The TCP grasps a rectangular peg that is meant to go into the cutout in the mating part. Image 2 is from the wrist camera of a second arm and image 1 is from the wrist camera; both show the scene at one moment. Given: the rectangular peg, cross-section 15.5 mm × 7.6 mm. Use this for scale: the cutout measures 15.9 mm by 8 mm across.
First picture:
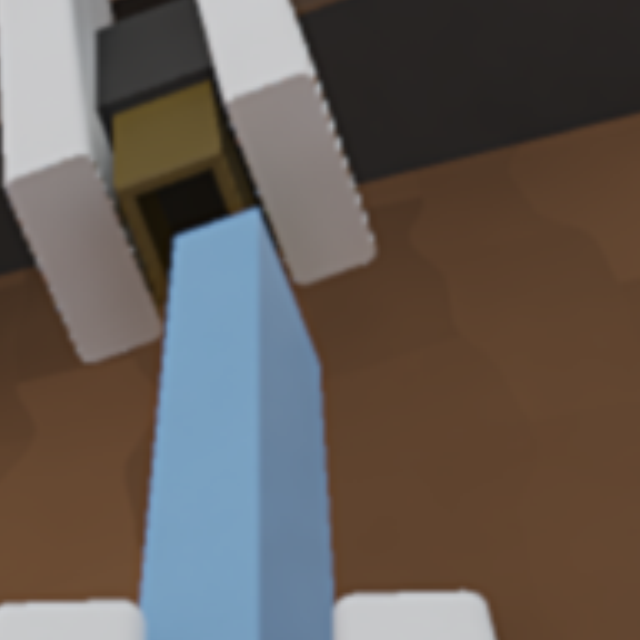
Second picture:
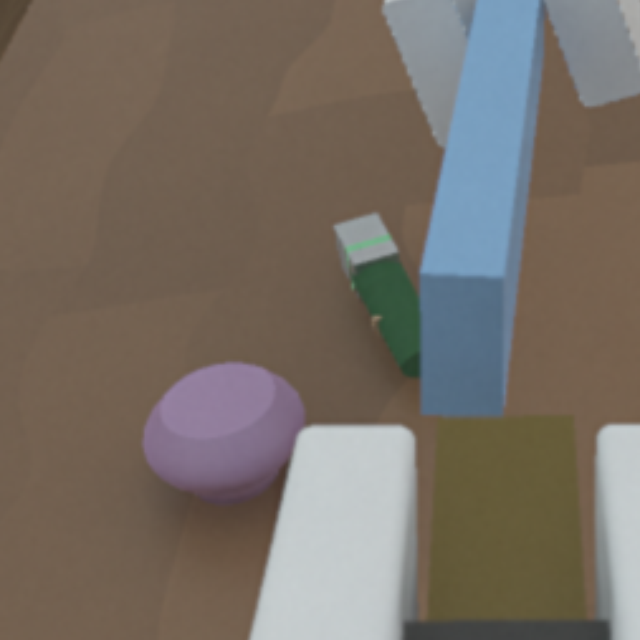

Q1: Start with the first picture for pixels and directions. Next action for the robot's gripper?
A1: Tilt the rectangular peg's rear end 4° right, pivoting on its tip. Shift the rectangular peg 4 mm left and 2 mm to the far side. Then guide it straight in.
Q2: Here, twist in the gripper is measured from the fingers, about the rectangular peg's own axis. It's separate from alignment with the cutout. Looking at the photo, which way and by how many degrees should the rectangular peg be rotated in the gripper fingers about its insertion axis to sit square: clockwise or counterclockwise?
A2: clockwise, 20°
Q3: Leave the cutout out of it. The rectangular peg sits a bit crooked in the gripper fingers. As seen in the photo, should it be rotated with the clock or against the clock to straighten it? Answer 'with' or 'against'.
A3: with
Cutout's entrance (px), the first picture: (201, 255)
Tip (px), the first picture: (247, 300)
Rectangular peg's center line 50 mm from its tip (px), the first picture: (244, 584)
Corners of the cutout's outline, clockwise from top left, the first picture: (133, 196), (212, 167), (268, 313), (191, 341)
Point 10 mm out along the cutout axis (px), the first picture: (206, 291)
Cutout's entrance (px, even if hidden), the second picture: (506, 506)
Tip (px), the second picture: (462, 347)
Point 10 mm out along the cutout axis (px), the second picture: (505, 430)
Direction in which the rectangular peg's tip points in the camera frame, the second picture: [-0.07, 0.39, -0.92]
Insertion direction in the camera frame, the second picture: [0.00, 0.39, -0.92]
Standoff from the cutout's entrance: 20 mm
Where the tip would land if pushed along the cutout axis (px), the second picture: (457, 491)
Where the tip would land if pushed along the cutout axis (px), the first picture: (234, 225)
